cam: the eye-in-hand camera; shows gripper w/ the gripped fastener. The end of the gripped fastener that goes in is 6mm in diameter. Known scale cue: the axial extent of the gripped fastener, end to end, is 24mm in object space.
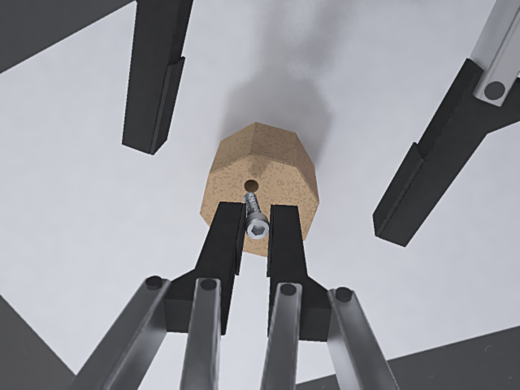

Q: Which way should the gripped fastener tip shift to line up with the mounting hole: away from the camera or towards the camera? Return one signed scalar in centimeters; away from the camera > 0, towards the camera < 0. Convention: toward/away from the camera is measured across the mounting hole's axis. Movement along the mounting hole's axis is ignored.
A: 0.00
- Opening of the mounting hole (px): (251, 186)
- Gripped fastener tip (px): (249, 197)
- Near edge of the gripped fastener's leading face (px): (250, 191)
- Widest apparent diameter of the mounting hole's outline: 15 px
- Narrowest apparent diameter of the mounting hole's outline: 13 px
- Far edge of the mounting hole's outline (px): (250, 192)
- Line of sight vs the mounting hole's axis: 28°

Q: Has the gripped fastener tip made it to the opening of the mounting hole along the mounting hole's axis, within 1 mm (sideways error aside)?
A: No
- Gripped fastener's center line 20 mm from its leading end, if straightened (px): (245, 223)
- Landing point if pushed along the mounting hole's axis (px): (251, 186)
